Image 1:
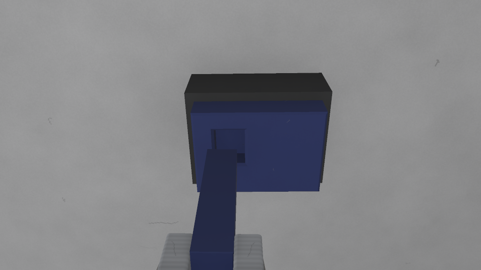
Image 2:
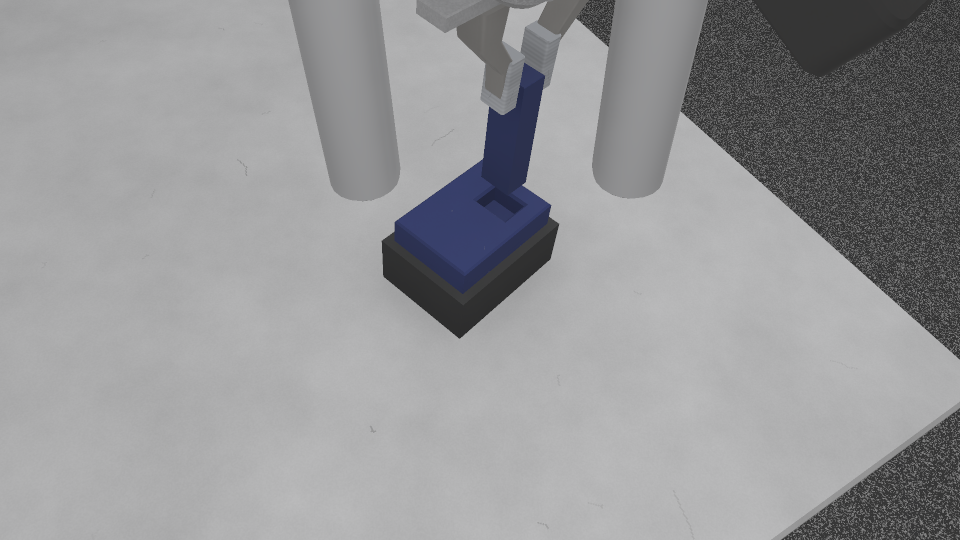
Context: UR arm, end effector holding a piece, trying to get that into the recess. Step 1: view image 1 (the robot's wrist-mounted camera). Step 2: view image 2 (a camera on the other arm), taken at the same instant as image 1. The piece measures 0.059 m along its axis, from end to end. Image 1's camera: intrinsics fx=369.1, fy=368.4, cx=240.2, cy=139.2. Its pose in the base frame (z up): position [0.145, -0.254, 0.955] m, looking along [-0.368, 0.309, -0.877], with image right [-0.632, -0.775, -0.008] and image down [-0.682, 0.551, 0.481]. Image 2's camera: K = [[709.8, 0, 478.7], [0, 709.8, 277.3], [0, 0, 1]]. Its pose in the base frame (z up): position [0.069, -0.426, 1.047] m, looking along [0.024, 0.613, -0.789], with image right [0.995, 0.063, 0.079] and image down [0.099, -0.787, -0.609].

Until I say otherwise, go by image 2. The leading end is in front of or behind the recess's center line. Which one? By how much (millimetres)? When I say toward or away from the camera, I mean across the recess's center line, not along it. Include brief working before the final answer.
Image 2: leading end at [503, 179], recess at [500, 202]
Image 1: leading end at [222, 164], recess at [229, 148]
Let g be the gap along the axis, d the offset away from image 2's camera, and s the offset to the right in image 2
s ≈ -0.1 mm
In image 2 it looks 10.2 mm out along the axis: 0.7 g + 0.72 d = 10.2
In image 1 it looks -2.6 mm across the axis (right is positive): -0.77 d - 0.64 s = -2.6
Solving: g = 11.0 mm, d = 3.5 mm
Answer: 3.5 mm behind

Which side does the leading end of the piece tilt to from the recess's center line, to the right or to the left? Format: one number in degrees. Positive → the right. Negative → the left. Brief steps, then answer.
Leading end at [503, 179]
30 mm back along its center line: [510, 129]
If it were straight, that would be at [510, 129]
The difference has a component of 0.0 px to the right
At about 2.36 px/mm, that's 0.0 / 2.36 = 0.0 mm
Its tail end leans asin(0.0 / 30) = 0° that way
Answer: 0
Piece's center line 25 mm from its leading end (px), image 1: [219, 200]
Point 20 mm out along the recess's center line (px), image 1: [228, 172]
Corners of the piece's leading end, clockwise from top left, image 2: [481, 177], [499, 164], [525, 182], [507, 196]
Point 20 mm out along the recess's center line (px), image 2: [504, 170]
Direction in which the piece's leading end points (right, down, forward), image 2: [-0.08, 0.61, 0.79]
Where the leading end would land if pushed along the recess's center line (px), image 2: [500, 196]
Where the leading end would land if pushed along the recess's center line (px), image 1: [223, 152]
